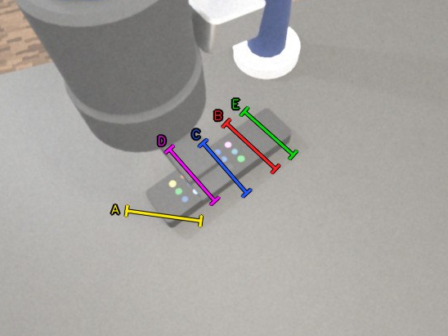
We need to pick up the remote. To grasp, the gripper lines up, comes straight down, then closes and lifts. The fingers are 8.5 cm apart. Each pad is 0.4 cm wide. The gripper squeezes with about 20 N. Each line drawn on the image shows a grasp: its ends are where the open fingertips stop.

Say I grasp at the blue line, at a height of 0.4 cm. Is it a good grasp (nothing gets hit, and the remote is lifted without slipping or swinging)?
Yes
